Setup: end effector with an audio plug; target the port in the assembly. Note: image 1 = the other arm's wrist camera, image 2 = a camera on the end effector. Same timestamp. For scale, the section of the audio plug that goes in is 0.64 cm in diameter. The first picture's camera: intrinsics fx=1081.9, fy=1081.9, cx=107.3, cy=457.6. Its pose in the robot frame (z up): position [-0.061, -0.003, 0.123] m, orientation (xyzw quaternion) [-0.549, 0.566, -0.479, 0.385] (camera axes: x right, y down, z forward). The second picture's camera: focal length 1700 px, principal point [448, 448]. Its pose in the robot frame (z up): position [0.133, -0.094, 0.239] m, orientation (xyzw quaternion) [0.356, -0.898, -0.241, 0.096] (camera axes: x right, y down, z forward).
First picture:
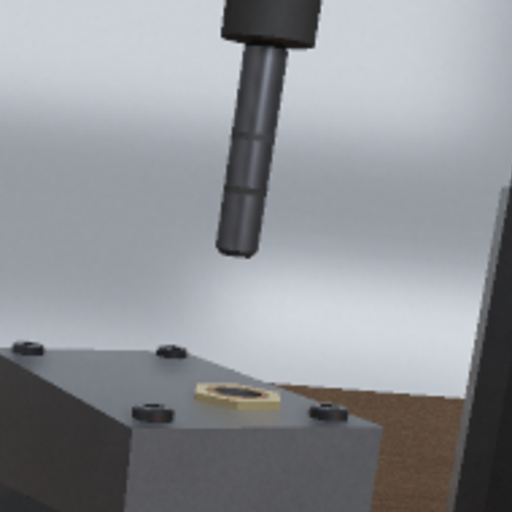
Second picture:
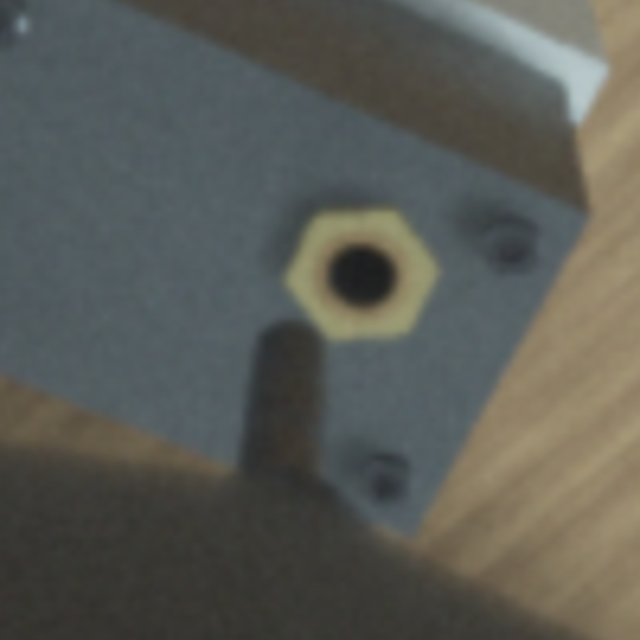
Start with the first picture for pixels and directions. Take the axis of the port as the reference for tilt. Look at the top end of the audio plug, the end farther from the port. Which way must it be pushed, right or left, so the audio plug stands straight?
Left
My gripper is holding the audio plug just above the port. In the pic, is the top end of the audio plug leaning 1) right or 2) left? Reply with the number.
1
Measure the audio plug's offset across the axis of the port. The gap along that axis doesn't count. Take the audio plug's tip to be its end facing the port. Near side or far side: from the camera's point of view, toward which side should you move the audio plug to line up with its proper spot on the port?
Near side
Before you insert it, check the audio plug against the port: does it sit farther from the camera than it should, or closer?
Farther
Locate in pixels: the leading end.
[235, 255]
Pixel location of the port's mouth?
[237, 392]
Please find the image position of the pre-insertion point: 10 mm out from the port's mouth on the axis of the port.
[246, 325]
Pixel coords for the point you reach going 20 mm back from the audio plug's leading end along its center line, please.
[256, 115]
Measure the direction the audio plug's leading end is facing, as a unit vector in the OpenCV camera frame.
[-0.12, 0.96, 0.27]
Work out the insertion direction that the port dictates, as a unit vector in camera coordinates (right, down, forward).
[-0.09, 0.97, 0.24]
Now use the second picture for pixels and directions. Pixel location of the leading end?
[292, 349]
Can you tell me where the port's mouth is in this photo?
[362, 276]
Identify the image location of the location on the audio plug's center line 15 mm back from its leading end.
[283, 440]
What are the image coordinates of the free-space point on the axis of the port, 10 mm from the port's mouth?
[357, 323]
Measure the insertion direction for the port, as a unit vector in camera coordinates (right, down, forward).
[0.00, -0.50, 0.87]
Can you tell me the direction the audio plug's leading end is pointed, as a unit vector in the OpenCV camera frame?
[-0.04, -0.50, 0.86]
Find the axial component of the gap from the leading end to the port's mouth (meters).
0.0196
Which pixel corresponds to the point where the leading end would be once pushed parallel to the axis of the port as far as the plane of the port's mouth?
[308, 253]
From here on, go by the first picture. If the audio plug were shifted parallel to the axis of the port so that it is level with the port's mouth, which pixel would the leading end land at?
[220, 385]
